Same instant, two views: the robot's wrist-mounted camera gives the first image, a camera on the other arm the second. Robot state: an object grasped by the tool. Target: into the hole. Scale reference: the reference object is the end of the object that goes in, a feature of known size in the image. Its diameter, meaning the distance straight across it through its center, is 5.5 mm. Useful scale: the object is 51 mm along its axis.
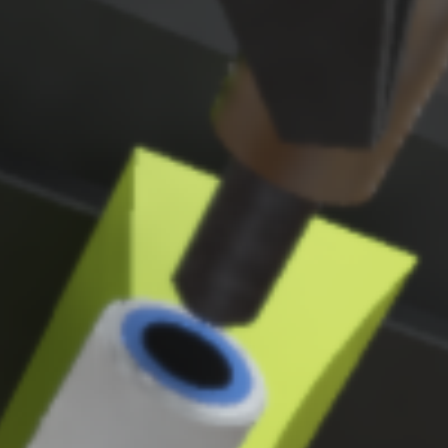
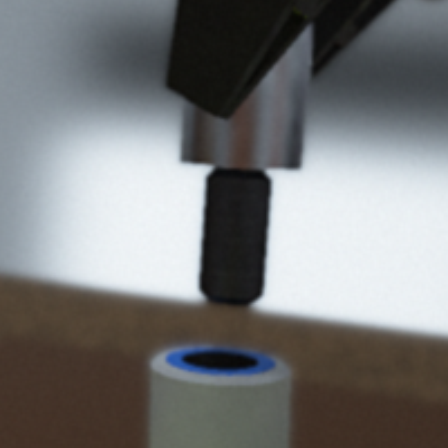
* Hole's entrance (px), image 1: (187, 356)
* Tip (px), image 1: (209, 306)
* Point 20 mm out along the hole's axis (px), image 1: (356, 72)
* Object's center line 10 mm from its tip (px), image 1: (285, 162)
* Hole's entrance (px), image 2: (219, 360)
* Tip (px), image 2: (229, 302)
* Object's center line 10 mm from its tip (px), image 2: (238, 179)
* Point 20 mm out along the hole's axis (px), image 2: (225, 109)
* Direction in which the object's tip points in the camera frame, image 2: [-0.05, 1.00, 0.08]
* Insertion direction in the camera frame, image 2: [-0.01, 1.00, 0.09]
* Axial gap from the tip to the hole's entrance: 4 mm
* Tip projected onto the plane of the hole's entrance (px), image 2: (228, 356)
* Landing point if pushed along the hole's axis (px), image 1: (174, 365)
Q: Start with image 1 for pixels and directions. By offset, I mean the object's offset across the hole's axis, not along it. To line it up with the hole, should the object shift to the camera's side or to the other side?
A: the other side
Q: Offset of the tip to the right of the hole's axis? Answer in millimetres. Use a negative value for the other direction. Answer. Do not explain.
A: 0
